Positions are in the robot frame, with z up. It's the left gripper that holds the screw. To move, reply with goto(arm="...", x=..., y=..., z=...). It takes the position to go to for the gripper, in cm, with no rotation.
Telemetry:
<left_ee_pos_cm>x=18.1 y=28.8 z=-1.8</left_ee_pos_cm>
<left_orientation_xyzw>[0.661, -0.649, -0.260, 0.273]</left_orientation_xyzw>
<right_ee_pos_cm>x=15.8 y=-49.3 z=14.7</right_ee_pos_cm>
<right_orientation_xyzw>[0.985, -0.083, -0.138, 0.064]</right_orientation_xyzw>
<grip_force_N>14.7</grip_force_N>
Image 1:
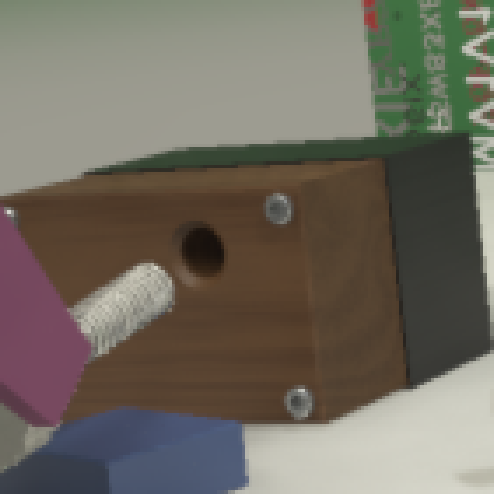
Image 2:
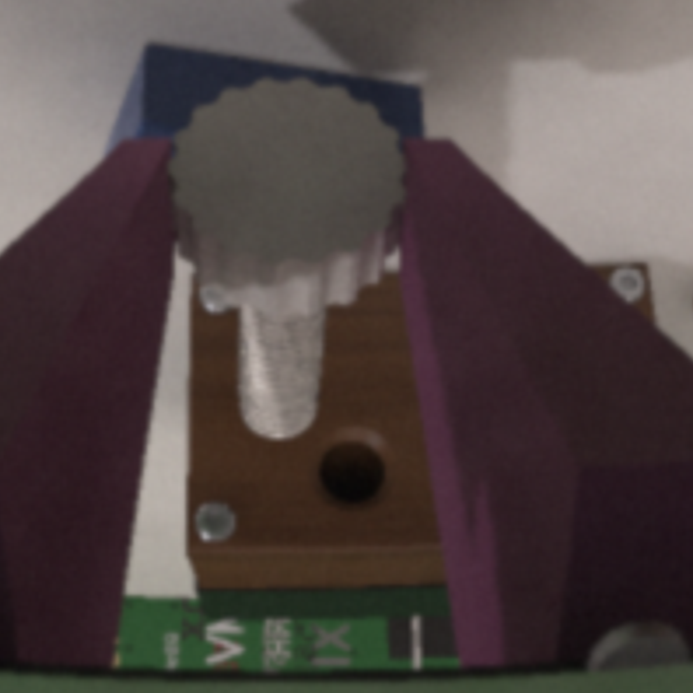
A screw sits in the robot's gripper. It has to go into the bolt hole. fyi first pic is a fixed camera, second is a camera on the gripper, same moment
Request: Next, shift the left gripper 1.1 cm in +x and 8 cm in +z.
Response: goto(arm="left", x=19.2, y=28.8, z=6.2)
